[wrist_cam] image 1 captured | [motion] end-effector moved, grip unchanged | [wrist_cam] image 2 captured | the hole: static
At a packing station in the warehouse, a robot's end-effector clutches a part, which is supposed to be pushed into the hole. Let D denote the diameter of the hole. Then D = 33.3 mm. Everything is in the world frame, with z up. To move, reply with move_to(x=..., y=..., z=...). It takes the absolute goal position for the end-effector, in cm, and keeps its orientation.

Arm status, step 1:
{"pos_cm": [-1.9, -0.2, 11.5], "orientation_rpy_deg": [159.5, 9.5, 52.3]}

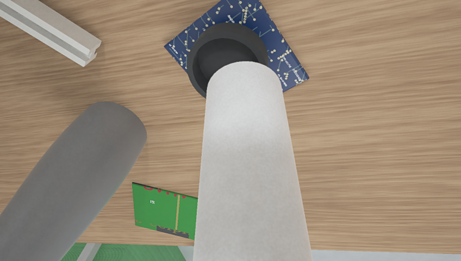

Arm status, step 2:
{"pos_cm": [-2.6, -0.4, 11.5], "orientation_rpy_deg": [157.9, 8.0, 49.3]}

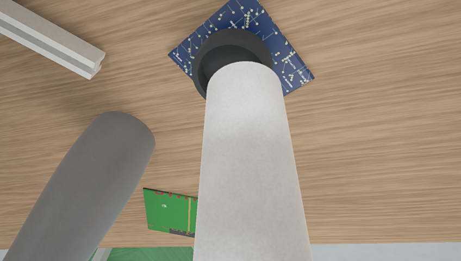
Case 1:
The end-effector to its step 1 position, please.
move_to(x=-1.9, y=-0.2, z=11.5)

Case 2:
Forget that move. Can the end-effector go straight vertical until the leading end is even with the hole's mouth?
move_to(x=-2.6, y=-0.4, z=10.0)
